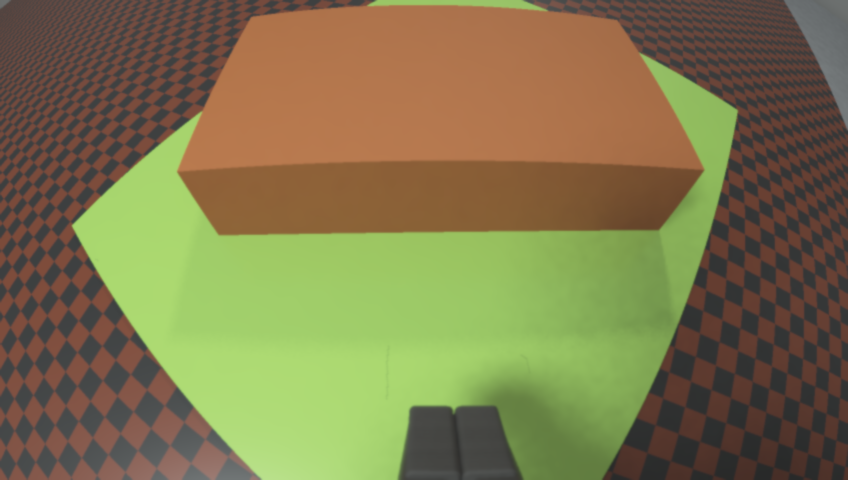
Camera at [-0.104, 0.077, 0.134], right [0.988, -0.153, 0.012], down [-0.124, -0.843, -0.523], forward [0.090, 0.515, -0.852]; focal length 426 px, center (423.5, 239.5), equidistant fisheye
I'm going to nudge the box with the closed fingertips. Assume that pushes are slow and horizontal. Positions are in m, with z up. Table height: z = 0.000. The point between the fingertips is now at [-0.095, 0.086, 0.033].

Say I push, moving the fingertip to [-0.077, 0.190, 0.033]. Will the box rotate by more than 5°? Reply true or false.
false

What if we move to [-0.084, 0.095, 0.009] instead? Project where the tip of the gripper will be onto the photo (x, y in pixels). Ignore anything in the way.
[480, 402]

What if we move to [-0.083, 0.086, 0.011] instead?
[489, 430]
